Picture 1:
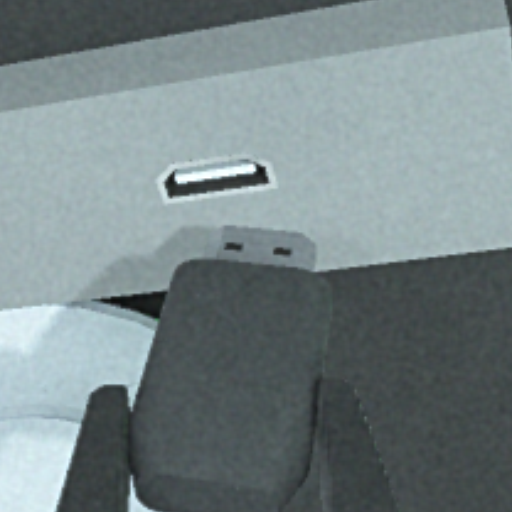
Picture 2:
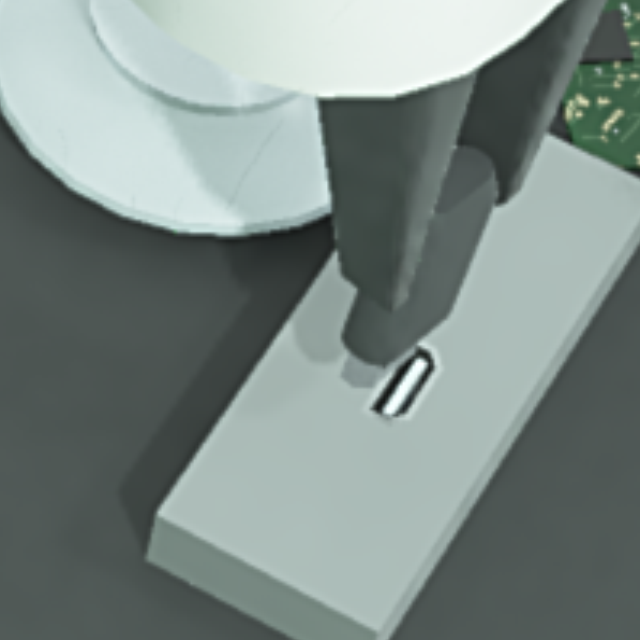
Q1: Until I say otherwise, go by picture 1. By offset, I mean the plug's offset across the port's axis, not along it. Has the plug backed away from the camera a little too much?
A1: Yes
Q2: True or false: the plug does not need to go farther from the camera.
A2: True
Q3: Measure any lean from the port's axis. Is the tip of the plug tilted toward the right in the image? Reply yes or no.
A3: yes
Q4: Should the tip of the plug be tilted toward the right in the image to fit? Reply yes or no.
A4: no
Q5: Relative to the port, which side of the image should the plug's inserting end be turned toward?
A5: Left
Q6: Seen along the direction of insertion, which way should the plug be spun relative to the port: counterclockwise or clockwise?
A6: It should be spun counterclockwise.
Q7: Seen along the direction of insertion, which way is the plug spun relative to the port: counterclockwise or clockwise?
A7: It's spun clockwise.
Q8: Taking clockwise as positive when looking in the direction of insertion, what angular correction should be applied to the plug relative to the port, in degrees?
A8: -13°
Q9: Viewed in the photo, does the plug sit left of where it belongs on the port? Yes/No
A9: No
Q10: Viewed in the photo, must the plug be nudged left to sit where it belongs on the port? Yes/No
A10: Yes
